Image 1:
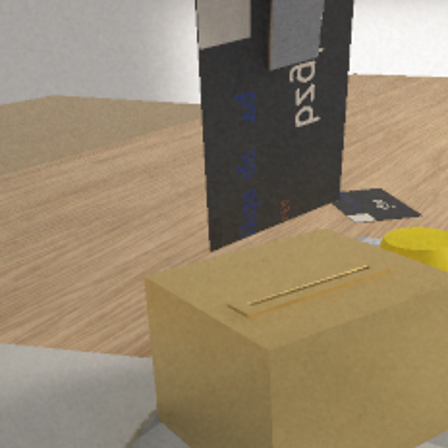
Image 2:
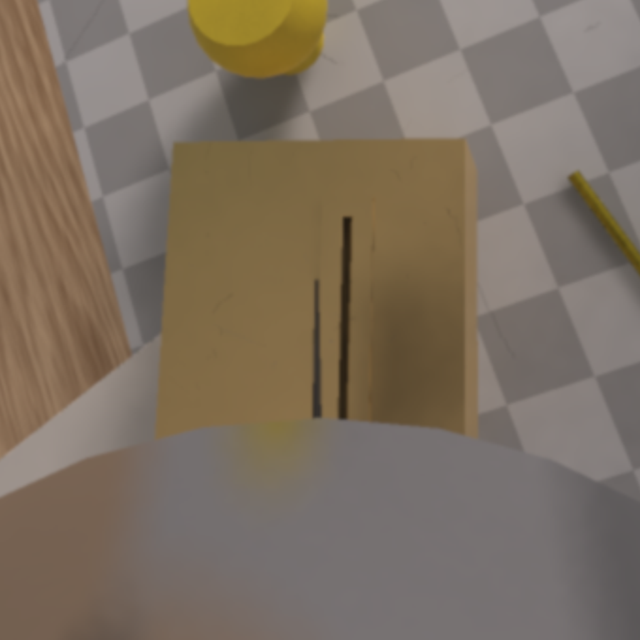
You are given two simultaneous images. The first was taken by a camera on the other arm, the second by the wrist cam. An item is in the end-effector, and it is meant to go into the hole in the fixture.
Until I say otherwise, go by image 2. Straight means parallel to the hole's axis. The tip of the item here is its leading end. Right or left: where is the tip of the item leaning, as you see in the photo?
left
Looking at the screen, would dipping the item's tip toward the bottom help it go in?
Yes
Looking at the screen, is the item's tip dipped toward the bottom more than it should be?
No
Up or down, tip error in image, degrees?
Up 9°
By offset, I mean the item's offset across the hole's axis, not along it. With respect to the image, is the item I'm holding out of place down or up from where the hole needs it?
down
